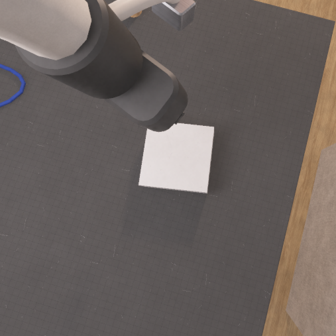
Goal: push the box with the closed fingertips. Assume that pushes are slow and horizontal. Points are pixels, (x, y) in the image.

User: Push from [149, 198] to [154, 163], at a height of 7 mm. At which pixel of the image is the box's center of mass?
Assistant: [178, 157]

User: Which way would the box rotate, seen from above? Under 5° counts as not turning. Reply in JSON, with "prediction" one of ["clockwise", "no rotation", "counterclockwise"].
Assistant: {"prediction": "clockwise"}
